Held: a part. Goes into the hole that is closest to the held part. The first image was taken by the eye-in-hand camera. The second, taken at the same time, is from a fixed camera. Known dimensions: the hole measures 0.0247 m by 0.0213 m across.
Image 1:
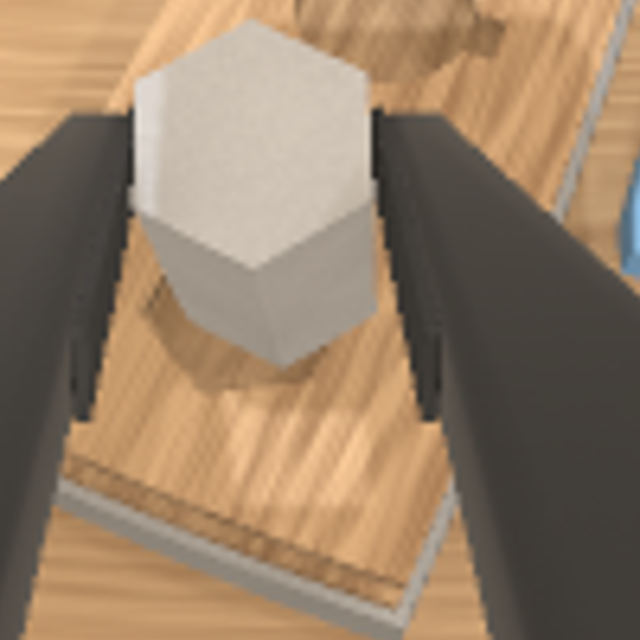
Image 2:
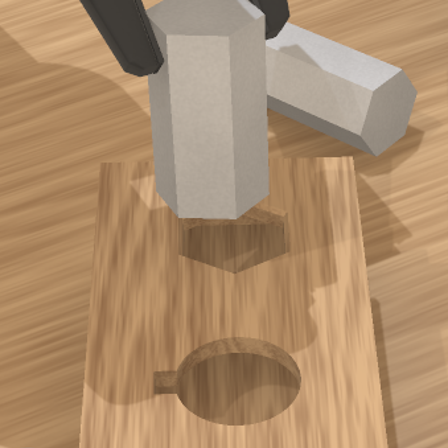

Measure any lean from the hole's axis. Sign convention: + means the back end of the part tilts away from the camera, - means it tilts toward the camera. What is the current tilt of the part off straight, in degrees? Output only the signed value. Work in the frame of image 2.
+7
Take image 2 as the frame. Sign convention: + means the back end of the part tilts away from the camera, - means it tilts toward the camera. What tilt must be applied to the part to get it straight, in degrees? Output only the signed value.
-7
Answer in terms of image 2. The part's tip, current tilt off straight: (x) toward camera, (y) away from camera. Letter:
x
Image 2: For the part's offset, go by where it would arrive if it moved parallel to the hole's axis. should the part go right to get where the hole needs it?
yes
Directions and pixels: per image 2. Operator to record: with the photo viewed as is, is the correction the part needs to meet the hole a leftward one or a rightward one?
Rightward
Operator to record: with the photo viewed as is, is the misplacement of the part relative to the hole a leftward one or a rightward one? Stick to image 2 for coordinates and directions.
Leftward
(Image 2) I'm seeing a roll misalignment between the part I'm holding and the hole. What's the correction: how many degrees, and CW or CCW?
24° CW
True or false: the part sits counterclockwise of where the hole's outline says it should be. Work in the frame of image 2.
True.
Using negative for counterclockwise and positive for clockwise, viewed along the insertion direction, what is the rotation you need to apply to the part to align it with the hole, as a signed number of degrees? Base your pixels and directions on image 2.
+24°
